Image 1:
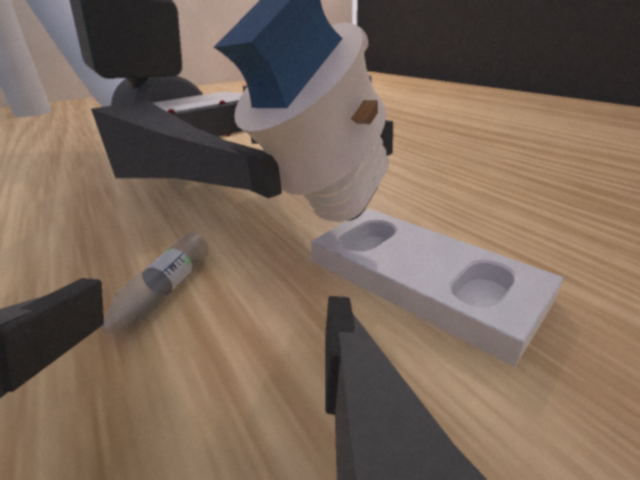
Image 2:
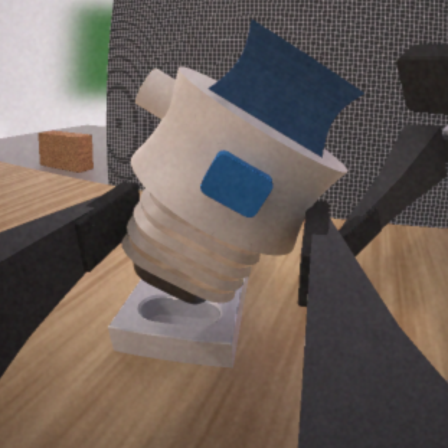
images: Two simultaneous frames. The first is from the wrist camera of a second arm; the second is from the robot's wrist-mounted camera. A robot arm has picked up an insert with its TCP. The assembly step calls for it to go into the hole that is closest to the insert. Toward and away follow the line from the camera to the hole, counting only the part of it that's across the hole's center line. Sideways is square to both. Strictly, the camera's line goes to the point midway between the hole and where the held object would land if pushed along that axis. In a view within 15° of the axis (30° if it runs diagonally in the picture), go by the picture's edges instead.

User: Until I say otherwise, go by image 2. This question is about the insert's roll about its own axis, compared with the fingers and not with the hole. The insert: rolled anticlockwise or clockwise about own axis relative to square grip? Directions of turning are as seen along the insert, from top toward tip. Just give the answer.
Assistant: Anticlockwise

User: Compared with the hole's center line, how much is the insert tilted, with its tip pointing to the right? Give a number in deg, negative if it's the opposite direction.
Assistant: -27

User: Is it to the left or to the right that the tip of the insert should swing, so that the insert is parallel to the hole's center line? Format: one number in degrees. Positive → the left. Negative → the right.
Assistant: -27

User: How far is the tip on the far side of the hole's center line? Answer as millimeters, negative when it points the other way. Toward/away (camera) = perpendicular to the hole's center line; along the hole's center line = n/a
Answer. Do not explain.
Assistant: -6.7

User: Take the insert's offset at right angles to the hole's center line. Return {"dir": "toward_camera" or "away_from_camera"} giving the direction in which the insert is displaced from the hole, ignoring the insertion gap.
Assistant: {"dir": "toward_camera"}

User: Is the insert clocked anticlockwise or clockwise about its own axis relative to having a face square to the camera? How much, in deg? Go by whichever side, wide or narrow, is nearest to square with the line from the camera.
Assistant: Anticlockwise, 7 degrees

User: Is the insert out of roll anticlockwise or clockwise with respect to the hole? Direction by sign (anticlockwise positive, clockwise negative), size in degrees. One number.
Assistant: 6

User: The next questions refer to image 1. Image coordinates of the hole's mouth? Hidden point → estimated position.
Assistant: (368, 234)

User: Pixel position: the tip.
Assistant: (357, 198)

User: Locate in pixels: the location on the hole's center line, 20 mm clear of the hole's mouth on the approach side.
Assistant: (370, 196)

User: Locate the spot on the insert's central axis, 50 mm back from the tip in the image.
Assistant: (315, 110)

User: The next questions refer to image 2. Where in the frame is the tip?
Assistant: (169, 281)

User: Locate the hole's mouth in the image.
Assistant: (179, 309)

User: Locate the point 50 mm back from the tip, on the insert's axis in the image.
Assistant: (238, 162)

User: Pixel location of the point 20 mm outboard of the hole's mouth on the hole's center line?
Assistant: (174, 264)

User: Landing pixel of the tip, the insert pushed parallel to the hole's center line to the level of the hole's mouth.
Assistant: (174, 320)

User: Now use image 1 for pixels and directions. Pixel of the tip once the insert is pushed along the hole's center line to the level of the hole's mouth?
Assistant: (357, 229)
